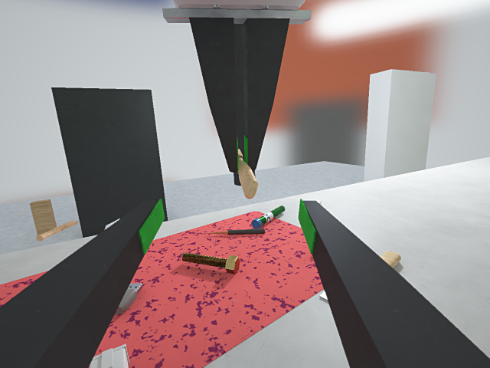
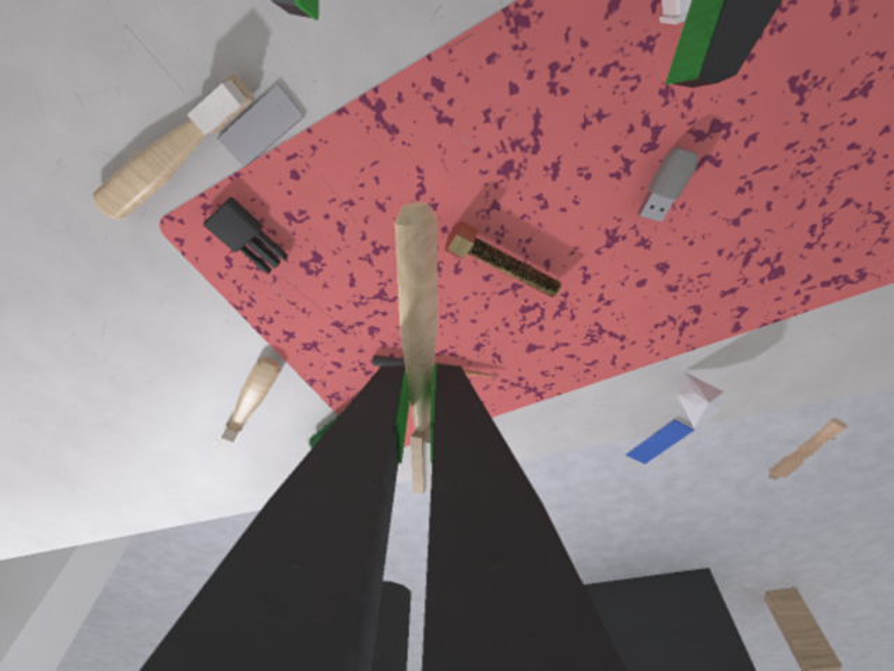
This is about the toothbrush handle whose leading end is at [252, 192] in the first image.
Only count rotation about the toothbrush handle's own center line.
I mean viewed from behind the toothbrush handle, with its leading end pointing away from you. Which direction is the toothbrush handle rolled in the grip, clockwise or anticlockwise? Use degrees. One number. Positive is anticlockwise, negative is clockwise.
19
